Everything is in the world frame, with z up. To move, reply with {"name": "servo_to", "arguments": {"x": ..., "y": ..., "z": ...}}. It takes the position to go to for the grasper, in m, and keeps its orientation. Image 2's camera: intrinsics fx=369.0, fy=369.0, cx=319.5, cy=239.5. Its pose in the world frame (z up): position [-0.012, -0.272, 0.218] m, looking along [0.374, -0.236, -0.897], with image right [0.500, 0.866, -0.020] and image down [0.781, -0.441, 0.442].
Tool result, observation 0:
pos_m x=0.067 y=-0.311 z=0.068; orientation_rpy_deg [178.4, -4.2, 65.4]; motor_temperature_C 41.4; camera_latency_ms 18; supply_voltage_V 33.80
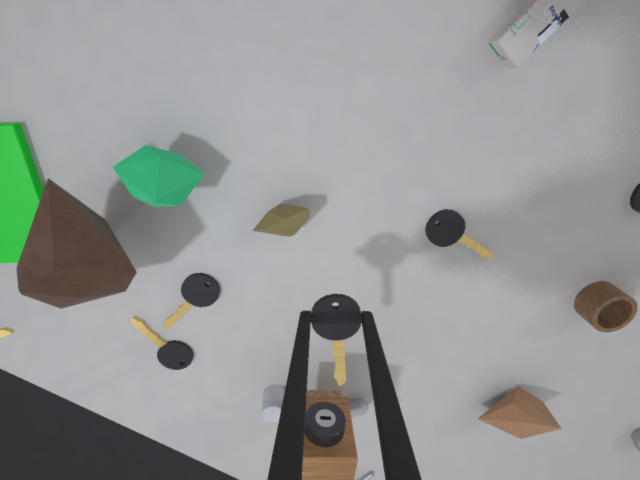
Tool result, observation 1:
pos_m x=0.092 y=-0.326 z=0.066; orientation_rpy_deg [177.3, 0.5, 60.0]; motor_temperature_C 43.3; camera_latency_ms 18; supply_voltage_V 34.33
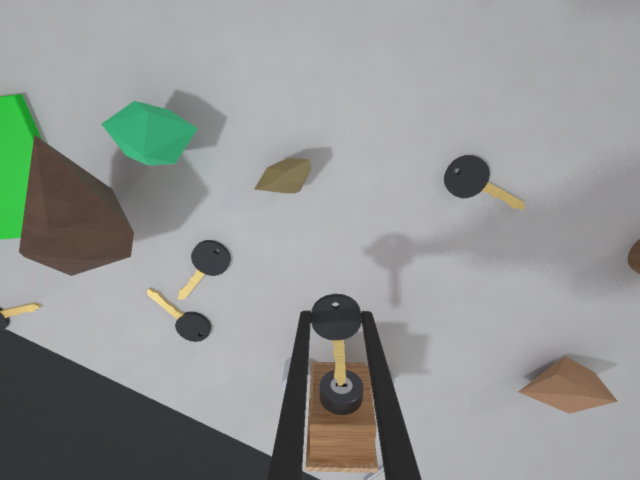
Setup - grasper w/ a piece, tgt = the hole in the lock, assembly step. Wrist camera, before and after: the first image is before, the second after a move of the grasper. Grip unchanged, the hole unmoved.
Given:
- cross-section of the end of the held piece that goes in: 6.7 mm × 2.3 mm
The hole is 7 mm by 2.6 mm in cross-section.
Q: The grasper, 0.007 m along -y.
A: {"name": "servo_to", "arguments": {"x": 0.092, "y": -0.333, "z": 0.066}}
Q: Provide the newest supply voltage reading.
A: 34.33 V
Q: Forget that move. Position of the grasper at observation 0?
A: x=0.067 y=-0.311 z=0.068
